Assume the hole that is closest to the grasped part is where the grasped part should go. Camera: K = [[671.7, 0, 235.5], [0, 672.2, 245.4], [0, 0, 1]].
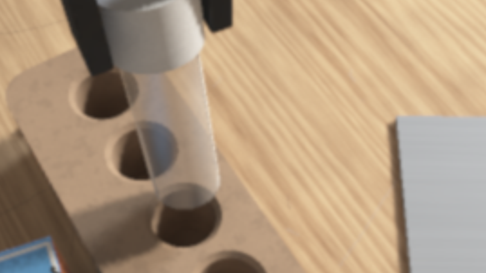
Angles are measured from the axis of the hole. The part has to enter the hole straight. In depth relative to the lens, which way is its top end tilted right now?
Away from the lens
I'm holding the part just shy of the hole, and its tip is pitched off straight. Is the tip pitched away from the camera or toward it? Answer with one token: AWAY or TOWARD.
TOWARD
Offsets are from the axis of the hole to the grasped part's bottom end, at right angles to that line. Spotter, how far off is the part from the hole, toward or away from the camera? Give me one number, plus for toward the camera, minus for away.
-4 mm
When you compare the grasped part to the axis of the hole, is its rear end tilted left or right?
left
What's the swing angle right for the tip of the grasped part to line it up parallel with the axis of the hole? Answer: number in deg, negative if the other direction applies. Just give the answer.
-3
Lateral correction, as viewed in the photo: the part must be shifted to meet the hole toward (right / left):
Left
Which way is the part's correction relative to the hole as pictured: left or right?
Left
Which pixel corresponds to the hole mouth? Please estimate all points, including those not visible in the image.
x=183, y=215
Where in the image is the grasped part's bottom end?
x=187, y=185
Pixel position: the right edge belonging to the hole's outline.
x=216, y=211
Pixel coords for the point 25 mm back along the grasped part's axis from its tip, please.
x=171, y=112
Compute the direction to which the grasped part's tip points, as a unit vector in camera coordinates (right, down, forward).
[0.08, 0.57, 0.81]
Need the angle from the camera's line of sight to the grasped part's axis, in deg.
41
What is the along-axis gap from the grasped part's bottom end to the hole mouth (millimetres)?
9
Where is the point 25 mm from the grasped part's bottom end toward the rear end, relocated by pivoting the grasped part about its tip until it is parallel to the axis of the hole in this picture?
x=179, y=128
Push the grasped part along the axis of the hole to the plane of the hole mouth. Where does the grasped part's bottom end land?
x=189, y=202
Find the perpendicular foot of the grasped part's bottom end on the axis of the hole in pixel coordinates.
x=180, y=200
